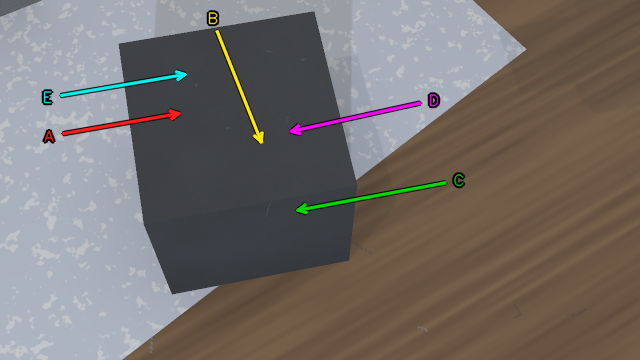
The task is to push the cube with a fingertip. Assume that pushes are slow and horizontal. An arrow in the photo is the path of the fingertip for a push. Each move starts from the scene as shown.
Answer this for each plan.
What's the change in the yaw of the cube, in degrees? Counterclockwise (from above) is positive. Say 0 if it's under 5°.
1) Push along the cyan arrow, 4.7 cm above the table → -31
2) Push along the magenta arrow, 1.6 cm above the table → 10
